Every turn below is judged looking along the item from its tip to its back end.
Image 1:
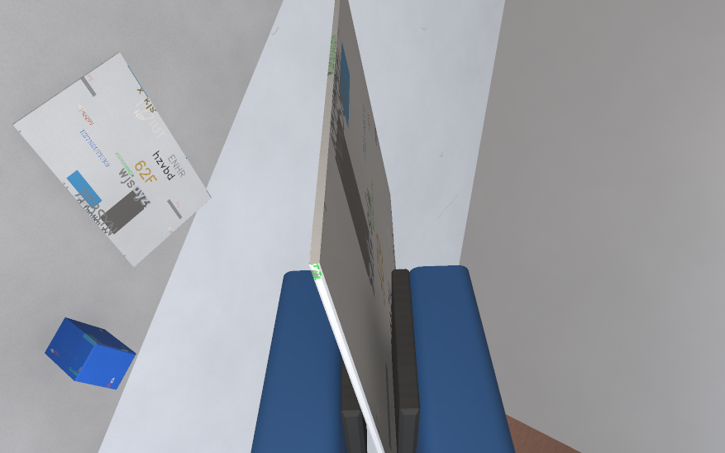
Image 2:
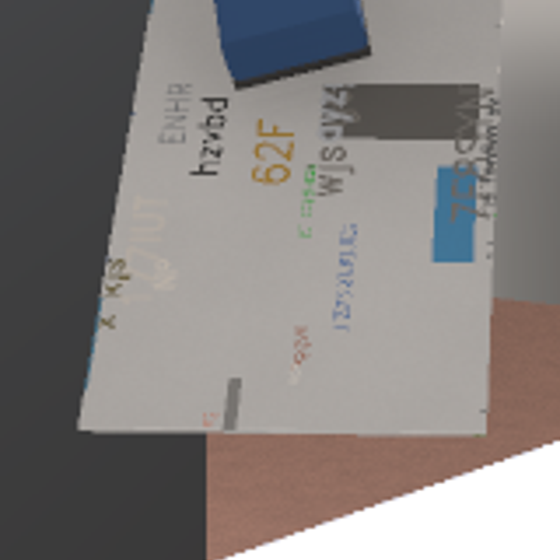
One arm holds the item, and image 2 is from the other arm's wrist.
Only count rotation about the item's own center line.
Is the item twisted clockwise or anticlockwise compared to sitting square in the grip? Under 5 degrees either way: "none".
clockwise
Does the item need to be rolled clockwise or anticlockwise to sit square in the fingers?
anticlockwise
